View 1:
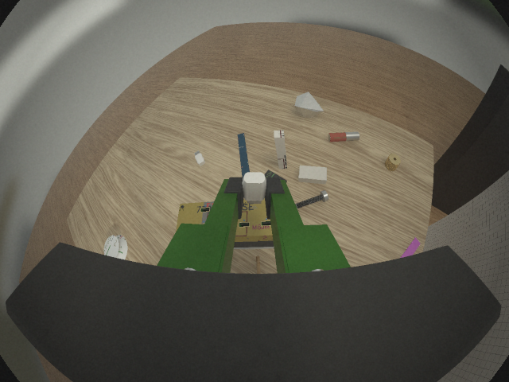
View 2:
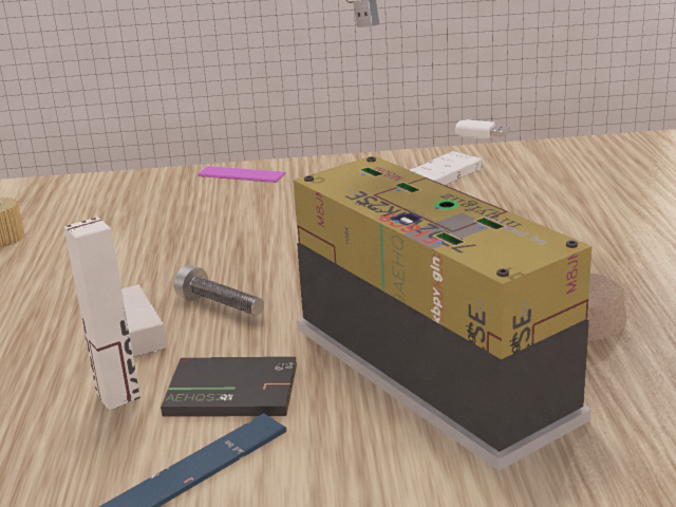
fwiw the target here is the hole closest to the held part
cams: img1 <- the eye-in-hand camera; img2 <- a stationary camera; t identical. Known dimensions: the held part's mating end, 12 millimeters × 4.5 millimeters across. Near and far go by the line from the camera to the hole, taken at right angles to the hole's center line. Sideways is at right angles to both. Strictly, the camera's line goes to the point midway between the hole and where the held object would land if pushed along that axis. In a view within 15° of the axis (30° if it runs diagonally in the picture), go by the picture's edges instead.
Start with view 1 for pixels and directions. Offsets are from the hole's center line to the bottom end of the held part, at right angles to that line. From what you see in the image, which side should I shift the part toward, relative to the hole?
The right

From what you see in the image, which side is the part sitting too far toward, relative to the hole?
The left

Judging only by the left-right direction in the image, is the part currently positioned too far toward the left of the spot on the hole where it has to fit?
Yes

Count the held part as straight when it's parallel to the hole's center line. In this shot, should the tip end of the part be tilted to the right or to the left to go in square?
It should be tilted to the right.

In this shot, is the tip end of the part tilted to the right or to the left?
It's tilted to the left.

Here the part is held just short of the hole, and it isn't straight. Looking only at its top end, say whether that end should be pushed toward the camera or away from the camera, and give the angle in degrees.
Away from the camera, 5°
